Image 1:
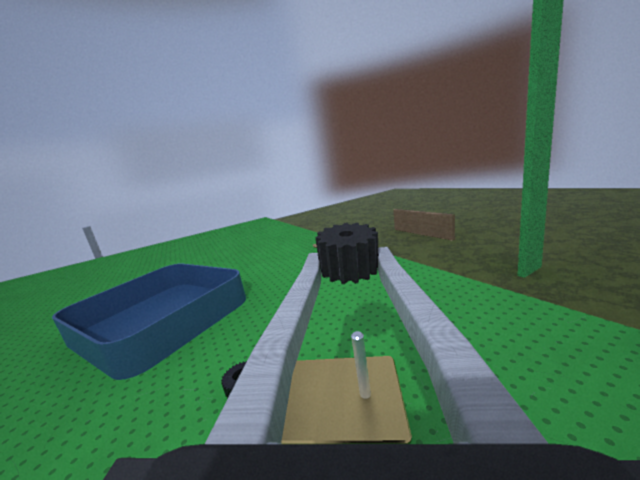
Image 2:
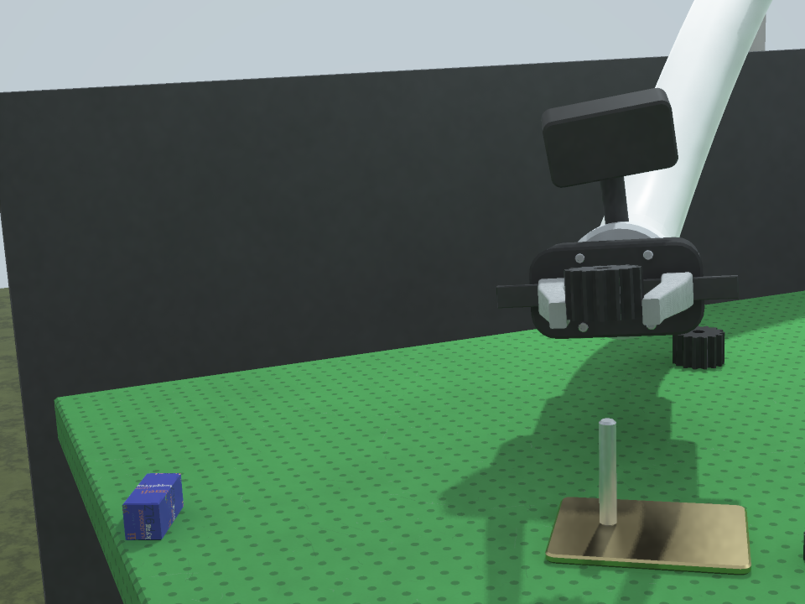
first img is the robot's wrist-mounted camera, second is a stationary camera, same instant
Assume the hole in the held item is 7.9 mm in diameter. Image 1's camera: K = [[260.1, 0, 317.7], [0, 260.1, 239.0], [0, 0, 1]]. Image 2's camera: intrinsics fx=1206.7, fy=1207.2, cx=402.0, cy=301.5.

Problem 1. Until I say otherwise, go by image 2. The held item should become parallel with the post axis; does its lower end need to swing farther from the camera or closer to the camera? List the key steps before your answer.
If it were straight, the held item would be seen about 77° from end-on
It's seen about 84° from end-on
Its tail end leans 84 - 77 = 7° farther from the camera, so its lower end points closer to the camera
So: farther
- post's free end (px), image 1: (357, 334)
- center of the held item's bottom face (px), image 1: (349, 267)
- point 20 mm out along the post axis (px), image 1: (353, 305)
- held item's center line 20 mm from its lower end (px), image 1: (346, 235)
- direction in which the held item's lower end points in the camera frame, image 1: [0.12, 0.91, 0.40]
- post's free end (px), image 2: (607, 420)
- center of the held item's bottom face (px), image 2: (605, 317)
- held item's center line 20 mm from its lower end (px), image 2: (602, 270)
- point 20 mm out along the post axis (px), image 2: (607, 375)
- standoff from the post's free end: 45.3 mm
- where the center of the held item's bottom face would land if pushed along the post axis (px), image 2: (605, 419)
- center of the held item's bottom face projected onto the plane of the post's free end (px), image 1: (358, 335)
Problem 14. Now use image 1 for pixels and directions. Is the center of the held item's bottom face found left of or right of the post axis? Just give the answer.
right
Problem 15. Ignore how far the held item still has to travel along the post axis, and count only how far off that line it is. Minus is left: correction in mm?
-0.7 mm
